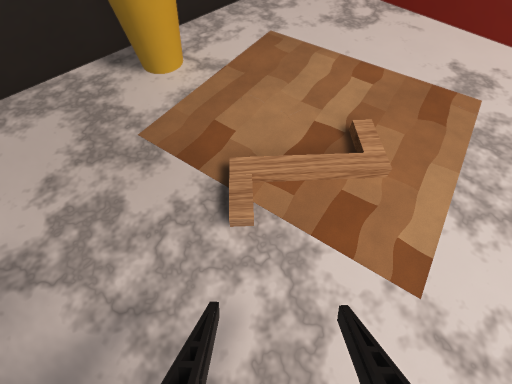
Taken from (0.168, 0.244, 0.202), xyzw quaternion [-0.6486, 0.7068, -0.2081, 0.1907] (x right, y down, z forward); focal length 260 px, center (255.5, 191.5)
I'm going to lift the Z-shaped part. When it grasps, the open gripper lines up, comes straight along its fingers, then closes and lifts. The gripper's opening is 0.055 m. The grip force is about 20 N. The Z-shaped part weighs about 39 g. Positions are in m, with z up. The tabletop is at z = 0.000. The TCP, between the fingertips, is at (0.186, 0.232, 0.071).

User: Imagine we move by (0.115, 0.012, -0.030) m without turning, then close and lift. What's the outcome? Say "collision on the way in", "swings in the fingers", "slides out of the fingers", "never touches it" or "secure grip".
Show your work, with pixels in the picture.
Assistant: Open fingertips: (207, 161) and (275, 163)
Their height above the table: 0.040 m
Way in: clear.
Between the pads: nothing. They close 0.031 m to the side of it.
Answer: never touches it

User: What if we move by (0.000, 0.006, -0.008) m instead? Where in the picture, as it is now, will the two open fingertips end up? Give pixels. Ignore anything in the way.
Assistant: (209, 313) and (322, 316)

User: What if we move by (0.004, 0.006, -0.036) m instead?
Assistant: (216, 312) and (309, 315)

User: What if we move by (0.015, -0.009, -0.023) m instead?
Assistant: (239, 285) and (335, 287)

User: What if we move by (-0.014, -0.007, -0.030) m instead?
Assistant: (238, 345) and (342, 348)
